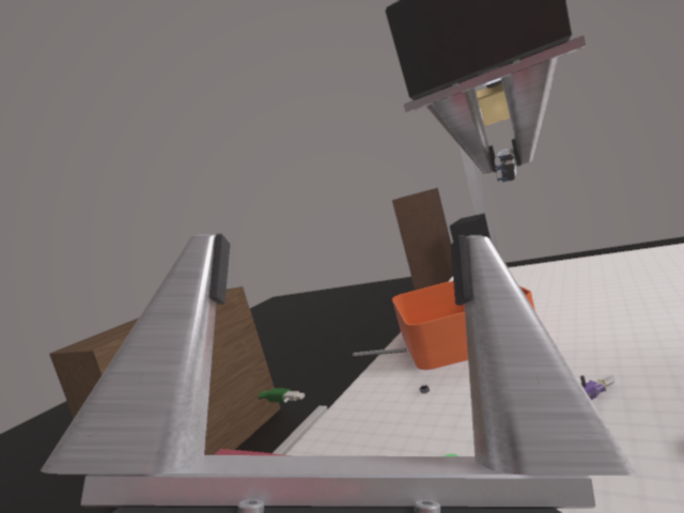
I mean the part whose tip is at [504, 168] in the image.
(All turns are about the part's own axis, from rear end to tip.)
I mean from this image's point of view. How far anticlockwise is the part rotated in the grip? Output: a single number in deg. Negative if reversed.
-6
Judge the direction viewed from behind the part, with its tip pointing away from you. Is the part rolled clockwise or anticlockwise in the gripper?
anticlockwise
